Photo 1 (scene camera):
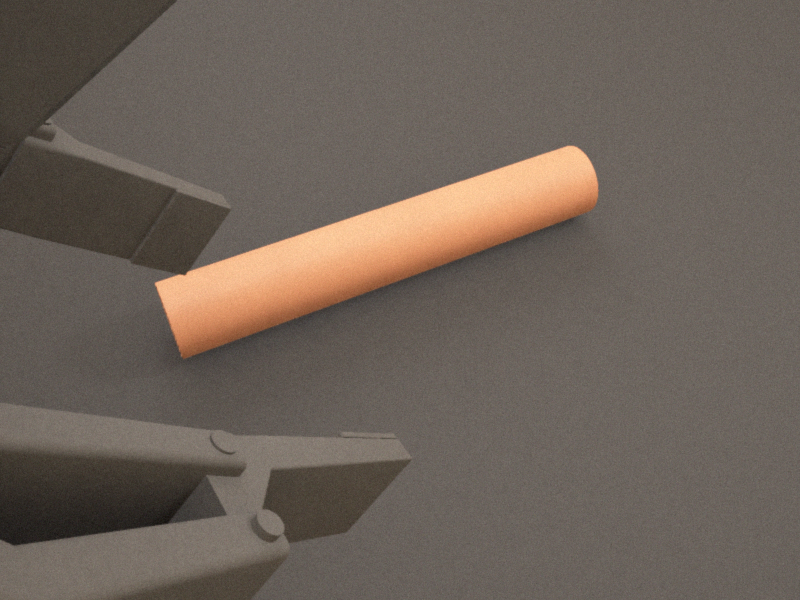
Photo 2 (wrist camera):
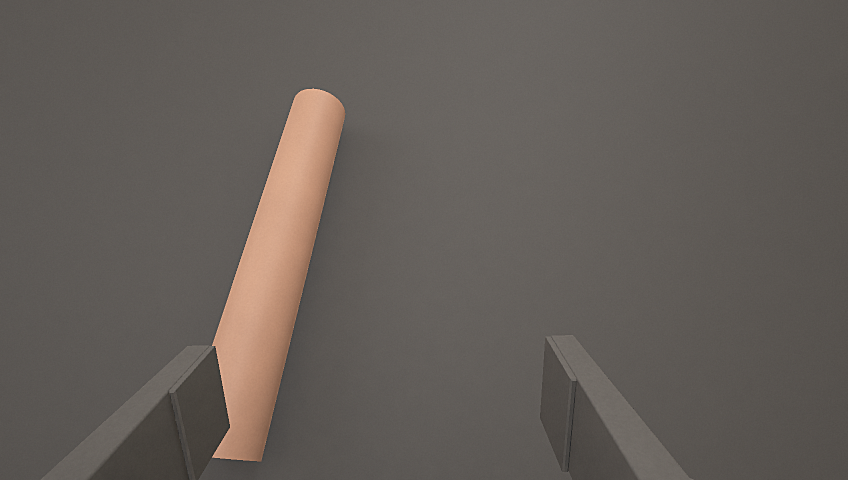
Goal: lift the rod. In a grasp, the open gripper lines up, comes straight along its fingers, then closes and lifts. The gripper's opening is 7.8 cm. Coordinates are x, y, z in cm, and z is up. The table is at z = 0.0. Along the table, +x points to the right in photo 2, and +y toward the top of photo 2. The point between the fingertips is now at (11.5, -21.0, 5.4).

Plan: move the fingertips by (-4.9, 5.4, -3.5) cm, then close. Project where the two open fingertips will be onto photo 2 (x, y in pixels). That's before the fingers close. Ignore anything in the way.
(167, 255) and (372, 250)

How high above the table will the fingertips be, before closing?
1.9 cm

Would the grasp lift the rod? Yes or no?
Yes
